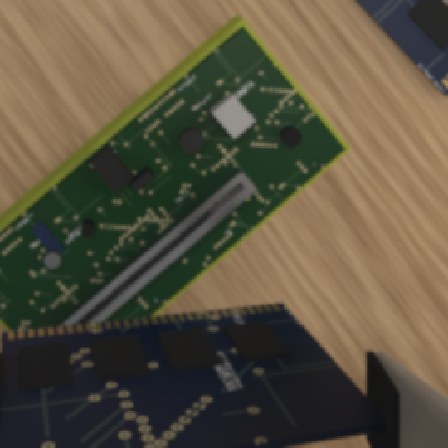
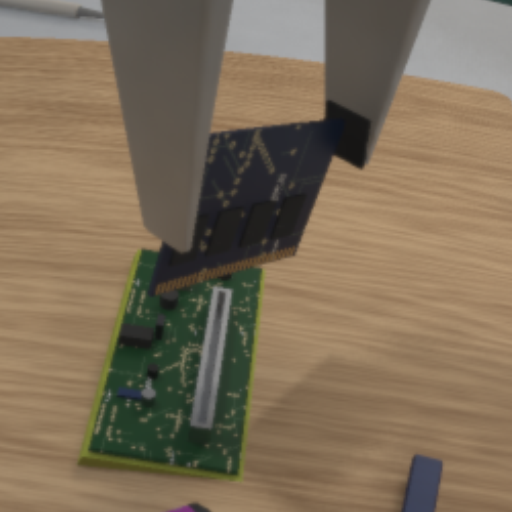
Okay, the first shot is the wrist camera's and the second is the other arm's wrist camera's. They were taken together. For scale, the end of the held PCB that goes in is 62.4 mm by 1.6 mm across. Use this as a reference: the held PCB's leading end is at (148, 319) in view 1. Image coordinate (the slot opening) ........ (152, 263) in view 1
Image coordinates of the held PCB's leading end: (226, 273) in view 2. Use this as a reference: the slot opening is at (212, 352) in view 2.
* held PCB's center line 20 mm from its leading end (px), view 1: (168, 364)
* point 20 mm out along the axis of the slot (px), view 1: (153, 292)
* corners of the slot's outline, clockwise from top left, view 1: (61, 336), (238, 185), (242, 190), (66, 341)
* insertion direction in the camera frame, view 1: [-0.07, -0.06, 1.00]
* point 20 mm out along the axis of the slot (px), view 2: (221, 303)
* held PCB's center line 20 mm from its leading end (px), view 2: (246, 215)
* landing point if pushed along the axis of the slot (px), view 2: (212, 355)
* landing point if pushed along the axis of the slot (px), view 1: (148, 266)
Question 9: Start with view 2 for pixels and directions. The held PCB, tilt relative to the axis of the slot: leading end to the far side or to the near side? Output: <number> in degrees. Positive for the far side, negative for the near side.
-7
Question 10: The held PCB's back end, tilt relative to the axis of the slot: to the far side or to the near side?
far side
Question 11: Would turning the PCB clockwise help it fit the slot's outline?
No.
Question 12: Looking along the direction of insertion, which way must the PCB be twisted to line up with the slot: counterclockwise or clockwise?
counterclockwise
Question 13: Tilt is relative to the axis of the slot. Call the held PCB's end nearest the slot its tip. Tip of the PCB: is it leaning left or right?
Left.
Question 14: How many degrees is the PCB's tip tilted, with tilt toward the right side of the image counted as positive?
-7°
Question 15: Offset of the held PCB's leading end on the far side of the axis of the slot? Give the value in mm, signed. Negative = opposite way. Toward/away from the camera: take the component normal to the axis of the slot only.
-1.4
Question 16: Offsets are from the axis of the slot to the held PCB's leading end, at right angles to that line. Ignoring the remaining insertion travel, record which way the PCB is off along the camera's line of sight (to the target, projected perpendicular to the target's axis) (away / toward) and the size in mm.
Toward, 1.4 mm
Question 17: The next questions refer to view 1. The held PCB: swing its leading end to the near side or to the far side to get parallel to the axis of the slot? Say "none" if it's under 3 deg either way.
none
